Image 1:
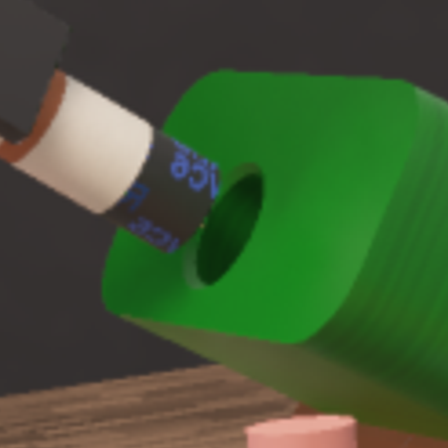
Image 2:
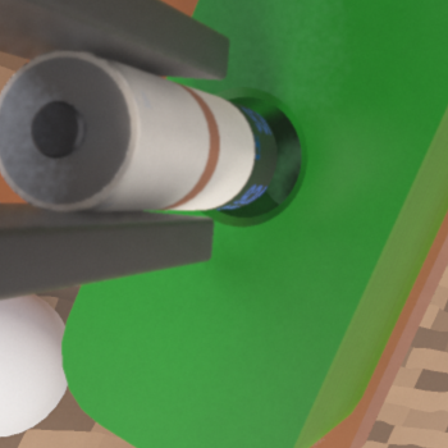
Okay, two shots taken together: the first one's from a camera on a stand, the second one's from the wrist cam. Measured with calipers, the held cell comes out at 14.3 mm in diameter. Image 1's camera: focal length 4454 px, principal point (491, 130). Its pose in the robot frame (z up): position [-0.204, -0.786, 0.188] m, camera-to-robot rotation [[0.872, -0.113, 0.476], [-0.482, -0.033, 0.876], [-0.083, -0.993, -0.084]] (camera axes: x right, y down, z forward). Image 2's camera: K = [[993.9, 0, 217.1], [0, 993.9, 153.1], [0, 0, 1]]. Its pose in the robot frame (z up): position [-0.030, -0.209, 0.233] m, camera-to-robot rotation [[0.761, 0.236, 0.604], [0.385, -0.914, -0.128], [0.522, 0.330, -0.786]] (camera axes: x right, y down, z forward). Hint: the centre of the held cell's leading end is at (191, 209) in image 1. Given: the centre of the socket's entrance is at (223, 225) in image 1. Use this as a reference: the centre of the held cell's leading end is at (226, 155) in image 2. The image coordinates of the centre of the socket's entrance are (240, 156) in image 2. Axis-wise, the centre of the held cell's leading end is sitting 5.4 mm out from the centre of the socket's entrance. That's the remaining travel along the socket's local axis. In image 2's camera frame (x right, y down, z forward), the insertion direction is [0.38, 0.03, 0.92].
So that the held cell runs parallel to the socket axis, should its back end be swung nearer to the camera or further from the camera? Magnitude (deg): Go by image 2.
Further, 5°
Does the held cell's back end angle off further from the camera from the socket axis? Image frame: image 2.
No
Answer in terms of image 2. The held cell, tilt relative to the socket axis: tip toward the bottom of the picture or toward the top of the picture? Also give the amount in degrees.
Down, 1°
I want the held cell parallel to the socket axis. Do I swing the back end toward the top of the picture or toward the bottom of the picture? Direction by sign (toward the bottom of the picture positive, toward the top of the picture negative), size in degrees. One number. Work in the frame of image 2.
1
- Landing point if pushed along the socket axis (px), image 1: (223, 225)
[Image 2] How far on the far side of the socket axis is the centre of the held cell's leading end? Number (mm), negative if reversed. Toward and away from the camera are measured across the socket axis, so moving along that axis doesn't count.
0
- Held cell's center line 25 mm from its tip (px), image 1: (43, 122)
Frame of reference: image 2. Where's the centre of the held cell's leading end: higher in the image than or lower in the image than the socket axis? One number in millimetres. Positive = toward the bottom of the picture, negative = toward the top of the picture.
0
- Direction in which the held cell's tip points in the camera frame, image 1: [0.78, 0.49, 0.39]
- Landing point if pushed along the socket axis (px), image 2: (240, 157)
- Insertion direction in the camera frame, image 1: [0.79, 0.42, 0.45]
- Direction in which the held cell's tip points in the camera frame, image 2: [0.29, 0.05, 0.95]
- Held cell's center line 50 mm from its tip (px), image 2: (61, 130)
